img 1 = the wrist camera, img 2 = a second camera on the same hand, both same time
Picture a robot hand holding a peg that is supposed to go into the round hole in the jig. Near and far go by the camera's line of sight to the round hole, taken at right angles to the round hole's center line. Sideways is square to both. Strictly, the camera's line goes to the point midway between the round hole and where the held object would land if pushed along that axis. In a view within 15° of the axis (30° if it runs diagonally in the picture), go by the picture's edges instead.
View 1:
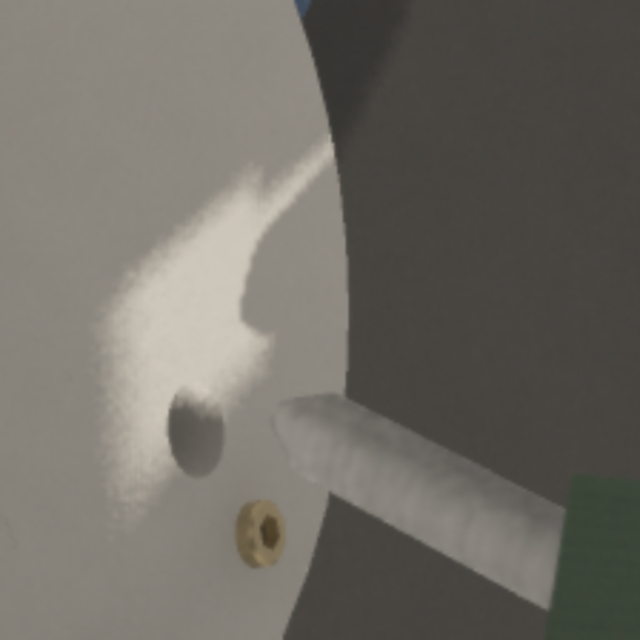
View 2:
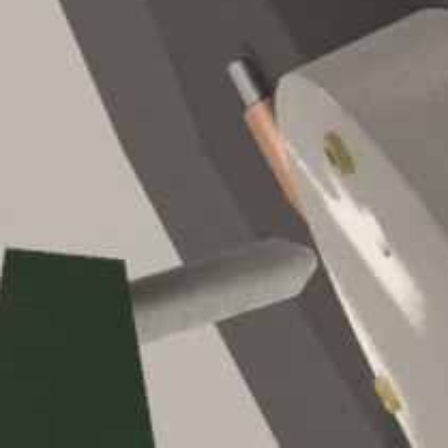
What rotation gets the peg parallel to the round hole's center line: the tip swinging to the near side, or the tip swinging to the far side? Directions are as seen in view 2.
Near side

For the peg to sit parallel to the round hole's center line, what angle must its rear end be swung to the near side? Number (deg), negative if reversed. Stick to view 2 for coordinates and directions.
-29.5

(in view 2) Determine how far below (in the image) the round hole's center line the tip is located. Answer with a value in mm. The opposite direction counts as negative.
0.1

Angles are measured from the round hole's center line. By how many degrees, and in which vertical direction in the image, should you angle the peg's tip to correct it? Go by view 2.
6.4° up

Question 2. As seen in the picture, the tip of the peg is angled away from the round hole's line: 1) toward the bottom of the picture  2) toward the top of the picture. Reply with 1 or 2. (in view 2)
1
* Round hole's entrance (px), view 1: (196, 430)
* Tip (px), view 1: (280, 413)
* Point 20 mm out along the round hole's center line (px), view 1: (421, 389)
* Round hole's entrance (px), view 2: (372, 227)
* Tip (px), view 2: (310, 258)
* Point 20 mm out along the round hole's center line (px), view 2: (211, 305)
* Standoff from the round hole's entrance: 7.8 mm
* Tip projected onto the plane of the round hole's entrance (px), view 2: (373, 228)
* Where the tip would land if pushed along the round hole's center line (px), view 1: (195, 429)
